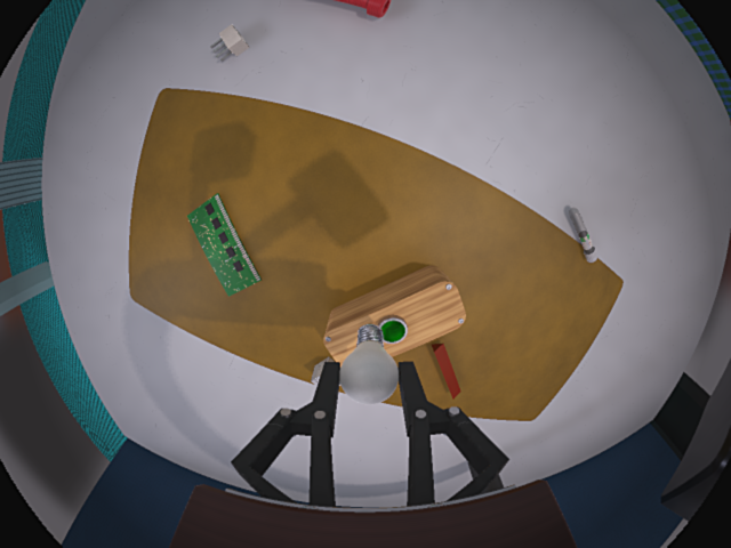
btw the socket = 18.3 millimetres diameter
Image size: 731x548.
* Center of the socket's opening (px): (392, 331)
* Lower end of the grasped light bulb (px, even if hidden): (370, 332)
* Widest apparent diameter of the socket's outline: 26 px
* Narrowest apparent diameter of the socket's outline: 22 px
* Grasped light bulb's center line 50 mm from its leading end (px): (368, 394)
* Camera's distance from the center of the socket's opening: 18.1 cm
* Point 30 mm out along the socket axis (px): (397, 357)
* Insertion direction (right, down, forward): [0.00, -0.30, 0.95]
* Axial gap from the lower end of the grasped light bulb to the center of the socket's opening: 0.008 m
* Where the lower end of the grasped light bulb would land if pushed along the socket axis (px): (370, 326)
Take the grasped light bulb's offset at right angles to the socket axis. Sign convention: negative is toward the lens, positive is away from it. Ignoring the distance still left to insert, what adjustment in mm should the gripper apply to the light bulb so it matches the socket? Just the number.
6
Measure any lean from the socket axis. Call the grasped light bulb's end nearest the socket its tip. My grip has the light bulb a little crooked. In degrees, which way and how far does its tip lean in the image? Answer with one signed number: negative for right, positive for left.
-3°
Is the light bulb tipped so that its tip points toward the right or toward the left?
Its tip points toward the right.
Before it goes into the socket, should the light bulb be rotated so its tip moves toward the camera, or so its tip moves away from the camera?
It should be rotated so its tip moves away from the camera.
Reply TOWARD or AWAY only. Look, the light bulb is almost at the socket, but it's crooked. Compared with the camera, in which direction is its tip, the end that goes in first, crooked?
TOWARD
